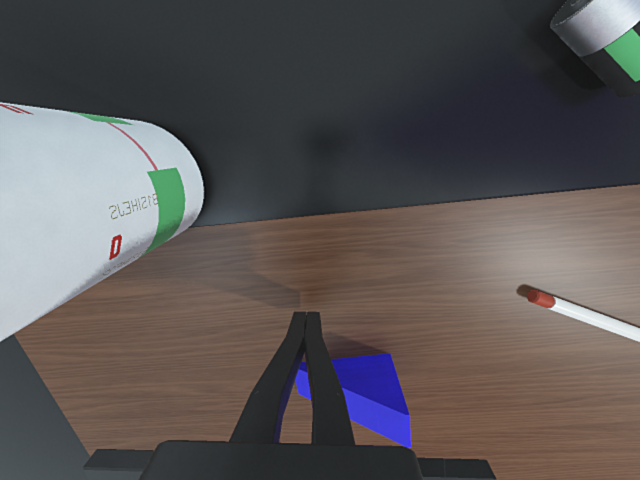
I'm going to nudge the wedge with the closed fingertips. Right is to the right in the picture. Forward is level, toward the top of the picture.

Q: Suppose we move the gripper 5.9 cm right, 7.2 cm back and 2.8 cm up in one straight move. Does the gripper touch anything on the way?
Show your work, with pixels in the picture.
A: Path of the gripper's tip: (306, 320) to (397, 442)
Height above the table: 1.4 cm to 4.2 cm
After 4.9 cm, a finger hits the wedge at (365, 397).
Answer: Yes.

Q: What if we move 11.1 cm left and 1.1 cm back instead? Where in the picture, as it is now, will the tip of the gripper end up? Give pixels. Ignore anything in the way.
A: (142, 331)
